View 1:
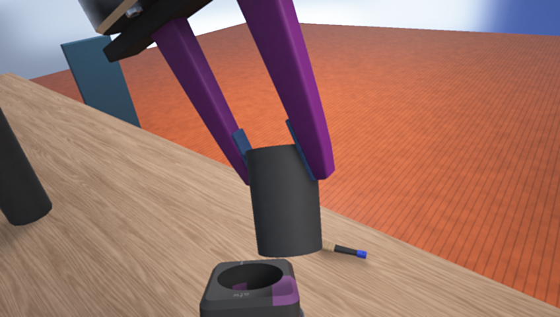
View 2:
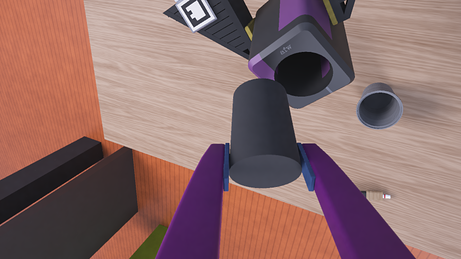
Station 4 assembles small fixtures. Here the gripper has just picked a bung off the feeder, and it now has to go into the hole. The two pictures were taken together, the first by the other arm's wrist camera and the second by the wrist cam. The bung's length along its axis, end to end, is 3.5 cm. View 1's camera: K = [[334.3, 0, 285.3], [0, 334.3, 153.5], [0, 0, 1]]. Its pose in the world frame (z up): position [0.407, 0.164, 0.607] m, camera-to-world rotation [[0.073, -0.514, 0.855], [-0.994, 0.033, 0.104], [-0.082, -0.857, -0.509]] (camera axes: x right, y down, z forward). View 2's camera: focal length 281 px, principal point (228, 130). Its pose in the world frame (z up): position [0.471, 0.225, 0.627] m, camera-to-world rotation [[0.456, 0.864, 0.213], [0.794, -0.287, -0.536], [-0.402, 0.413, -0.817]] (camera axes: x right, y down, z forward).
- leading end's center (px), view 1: (290, 249)
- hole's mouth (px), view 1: (250, 275)
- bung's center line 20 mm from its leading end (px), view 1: (284, 192)
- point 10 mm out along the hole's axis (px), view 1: (249, 249)
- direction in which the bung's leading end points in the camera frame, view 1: [0.09, 0.99, -0.08]
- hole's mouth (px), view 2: (302, 75)
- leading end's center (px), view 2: (259, 97)
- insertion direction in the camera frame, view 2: [0.14, -0.77, 0.62]
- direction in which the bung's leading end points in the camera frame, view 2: [0.01, -0.81, 0.58]
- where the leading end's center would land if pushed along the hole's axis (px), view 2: (261, 78)
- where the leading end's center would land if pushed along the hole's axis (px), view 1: (291, 284)
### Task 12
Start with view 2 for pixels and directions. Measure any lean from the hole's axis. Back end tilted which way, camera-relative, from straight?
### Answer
Away from the camera.
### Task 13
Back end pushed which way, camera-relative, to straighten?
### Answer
Toward the camera.
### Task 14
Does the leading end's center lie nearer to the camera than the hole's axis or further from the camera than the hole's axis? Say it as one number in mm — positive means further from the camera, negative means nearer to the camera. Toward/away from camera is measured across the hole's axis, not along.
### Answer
1.5
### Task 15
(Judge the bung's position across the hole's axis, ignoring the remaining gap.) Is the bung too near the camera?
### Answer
No
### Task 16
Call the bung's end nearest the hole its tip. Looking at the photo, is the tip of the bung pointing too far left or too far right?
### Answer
It's pointing too far left.
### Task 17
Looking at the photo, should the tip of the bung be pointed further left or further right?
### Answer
It should be pointed further right.
